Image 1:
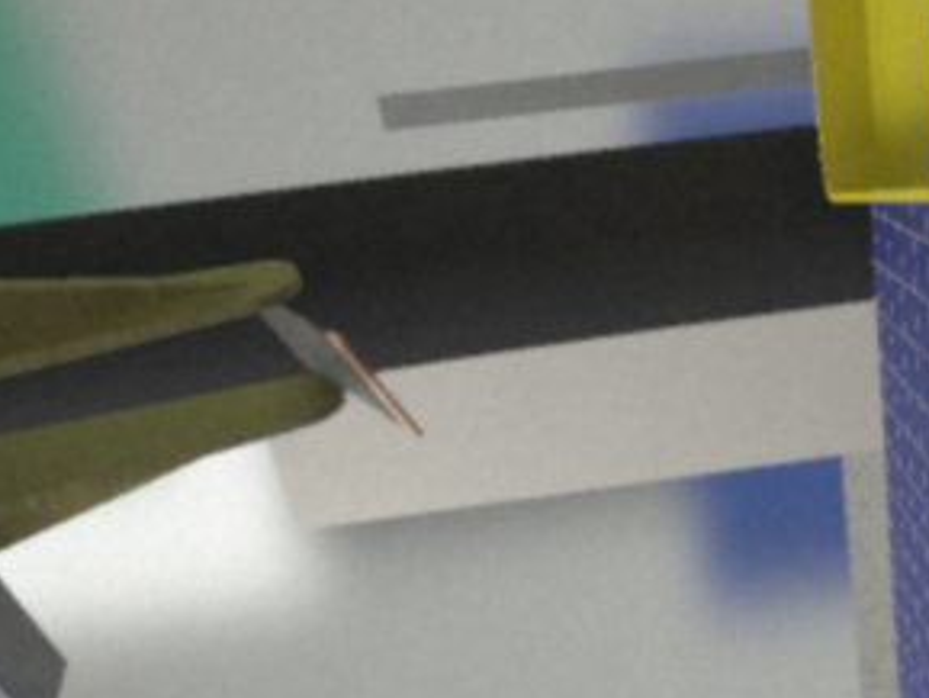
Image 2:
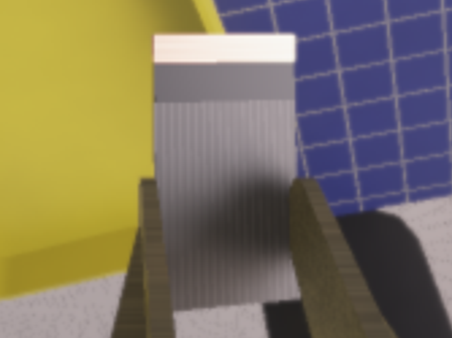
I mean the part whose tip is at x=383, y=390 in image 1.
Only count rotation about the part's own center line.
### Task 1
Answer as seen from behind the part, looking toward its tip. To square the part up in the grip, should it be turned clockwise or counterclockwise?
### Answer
Counterclockwise
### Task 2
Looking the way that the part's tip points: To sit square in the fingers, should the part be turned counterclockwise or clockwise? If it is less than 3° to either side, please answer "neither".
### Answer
Counterclockwise
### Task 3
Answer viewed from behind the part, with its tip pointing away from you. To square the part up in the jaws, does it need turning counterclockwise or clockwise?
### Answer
Counterclockwise
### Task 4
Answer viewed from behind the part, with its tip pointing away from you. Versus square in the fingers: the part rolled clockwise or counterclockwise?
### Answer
Clockwise
